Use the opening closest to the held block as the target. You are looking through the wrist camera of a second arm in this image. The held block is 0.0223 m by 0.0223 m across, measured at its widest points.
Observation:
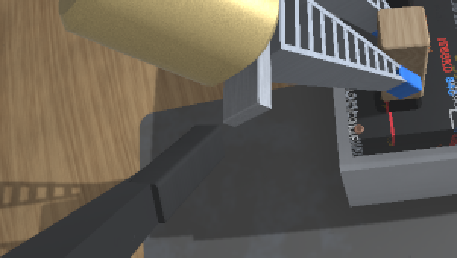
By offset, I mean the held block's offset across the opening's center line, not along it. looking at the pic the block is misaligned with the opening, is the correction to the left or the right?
to the left
